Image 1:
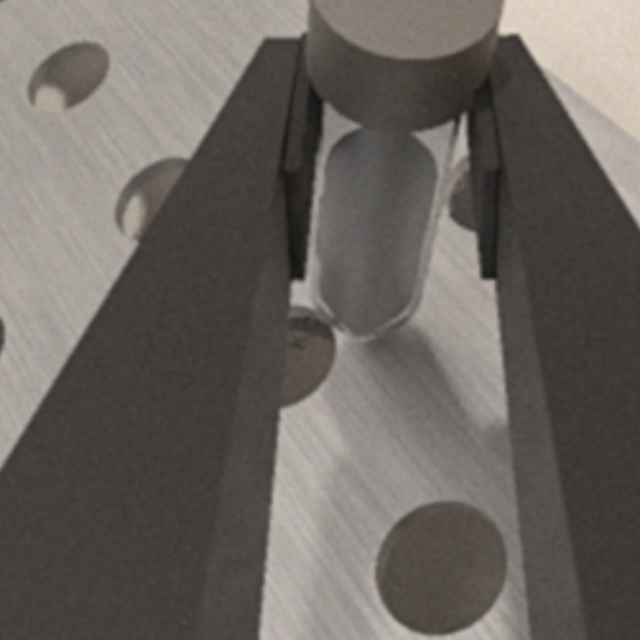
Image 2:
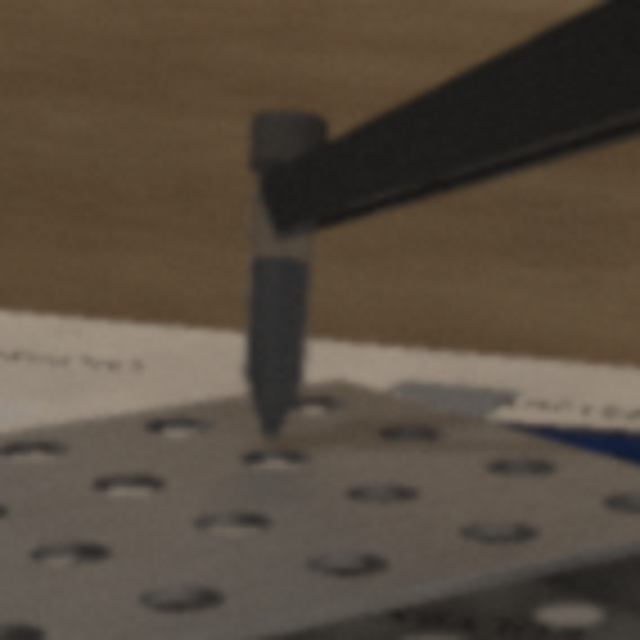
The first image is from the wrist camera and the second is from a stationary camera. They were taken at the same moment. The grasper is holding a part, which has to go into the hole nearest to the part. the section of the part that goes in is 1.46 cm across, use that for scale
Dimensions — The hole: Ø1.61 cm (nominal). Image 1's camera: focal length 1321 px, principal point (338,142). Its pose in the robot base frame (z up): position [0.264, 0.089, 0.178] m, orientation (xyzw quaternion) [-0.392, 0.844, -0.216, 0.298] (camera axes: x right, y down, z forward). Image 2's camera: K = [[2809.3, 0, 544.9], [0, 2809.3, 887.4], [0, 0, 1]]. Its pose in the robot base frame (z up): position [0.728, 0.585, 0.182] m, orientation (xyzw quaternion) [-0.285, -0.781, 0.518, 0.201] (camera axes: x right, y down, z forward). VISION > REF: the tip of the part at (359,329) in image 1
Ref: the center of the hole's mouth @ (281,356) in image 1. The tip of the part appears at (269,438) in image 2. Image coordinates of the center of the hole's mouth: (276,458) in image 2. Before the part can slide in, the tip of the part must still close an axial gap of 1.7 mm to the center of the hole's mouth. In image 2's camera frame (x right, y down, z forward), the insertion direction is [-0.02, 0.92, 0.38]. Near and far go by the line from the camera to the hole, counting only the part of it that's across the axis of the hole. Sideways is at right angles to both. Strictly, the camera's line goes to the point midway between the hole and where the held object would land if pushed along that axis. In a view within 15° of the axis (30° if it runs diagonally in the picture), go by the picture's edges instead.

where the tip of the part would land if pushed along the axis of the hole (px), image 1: (363,335)
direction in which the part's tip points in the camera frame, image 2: [-0.07, 1.00, 0.00]
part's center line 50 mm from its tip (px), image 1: (389,116)
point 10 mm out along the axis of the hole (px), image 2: (275,413)
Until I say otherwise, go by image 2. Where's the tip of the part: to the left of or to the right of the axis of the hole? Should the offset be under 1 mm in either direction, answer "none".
left
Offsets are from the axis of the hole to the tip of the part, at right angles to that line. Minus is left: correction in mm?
1.4 mm
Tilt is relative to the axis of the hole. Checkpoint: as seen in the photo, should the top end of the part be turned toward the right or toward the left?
left
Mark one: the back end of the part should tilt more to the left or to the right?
left
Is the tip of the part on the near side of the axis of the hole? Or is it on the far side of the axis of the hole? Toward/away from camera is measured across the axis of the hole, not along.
far side
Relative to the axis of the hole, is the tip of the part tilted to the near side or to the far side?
near side
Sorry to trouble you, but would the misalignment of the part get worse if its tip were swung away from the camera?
No
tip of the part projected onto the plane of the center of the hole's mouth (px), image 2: (270,445)
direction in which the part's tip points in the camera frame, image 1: [-0.05, 0.55, 0.83]
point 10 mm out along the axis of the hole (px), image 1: (253,319)
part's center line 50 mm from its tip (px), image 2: (284,215)
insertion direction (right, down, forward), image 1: [0.33, 0.60, 0.73]
